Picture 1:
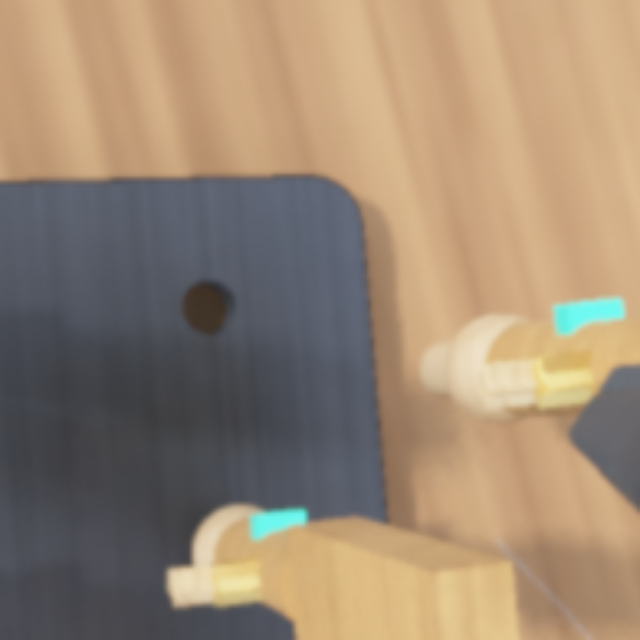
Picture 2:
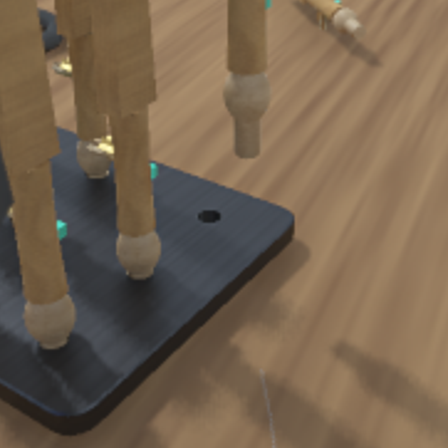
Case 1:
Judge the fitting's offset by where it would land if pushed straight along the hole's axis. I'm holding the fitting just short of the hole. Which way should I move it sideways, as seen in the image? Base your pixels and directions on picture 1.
Left.

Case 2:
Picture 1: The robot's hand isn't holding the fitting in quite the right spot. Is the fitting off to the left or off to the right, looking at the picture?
It's off to the right.

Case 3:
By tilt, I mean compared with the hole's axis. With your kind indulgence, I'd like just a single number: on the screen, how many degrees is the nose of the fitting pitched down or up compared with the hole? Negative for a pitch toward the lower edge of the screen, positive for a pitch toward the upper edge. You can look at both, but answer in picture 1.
+2°

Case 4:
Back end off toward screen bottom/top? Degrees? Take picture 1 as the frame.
Toward screen bottom, 2°

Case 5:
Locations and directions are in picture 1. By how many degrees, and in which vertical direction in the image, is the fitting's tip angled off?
2° up

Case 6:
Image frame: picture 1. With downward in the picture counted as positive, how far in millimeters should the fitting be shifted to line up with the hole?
-6.7 mm

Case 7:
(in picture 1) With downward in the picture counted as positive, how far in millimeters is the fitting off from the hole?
+6.7 mm
